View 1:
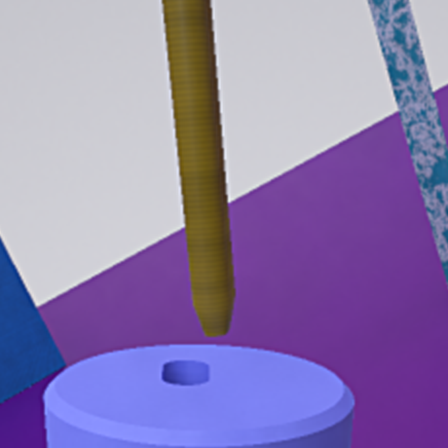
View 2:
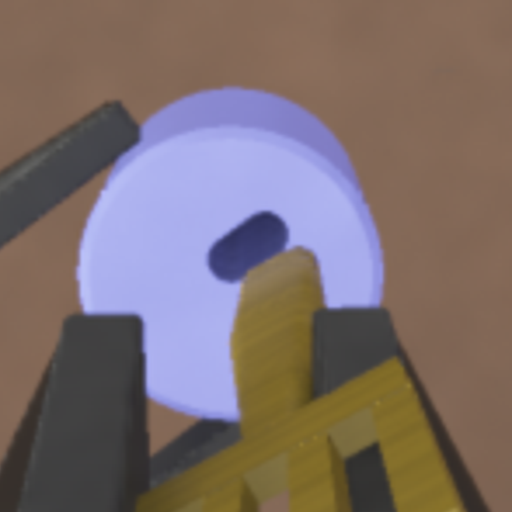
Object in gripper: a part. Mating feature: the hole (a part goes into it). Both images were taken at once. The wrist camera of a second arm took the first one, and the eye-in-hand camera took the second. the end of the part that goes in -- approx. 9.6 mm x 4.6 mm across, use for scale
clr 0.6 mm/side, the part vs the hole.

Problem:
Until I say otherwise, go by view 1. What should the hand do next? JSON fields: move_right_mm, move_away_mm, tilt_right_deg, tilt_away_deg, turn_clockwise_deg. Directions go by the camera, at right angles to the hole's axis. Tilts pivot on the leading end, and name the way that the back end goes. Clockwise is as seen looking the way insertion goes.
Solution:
{"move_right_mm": -3.9, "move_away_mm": -1.8, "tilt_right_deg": 6, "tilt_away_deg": -3, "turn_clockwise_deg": -8}
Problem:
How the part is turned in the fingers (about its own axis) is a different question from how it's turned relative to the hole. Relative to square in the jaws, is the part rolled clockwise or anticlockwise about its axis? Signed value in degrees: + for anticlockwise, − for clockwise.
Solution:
28
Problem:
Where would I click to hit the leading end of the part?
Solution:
(217, 331)
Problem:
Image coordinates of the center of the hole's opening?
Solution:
(185, 372)
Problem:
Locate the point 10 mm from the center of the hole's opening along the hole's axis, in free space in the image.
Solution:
(185, 289)
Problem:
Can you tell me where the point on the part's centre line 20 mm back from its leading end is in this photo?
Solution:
(201, 156)
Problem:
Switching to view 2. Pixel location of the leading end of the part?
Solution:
(280, 272)
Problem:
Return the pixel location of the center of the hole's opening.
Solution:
(248, 247)
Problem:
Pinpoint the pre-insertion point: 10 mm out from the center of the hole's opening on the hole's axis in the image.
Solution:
(248, 265)
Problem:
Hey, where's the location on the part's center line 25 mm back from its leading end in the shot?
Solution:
(279, 299)
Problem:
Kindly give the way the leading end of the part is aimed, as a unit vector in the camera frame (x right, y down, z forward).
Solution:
[-0.05, -0.14, 0.99]
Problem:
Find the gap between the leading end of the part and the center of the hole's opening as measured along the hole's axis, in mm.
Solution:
4.6
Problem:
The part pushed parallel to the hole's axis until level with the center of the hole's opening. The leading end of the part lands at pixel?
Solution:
(279, 263)
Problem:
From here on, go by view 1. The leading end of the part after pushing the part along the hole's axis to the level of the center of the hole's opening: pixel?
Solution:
(217, 368)
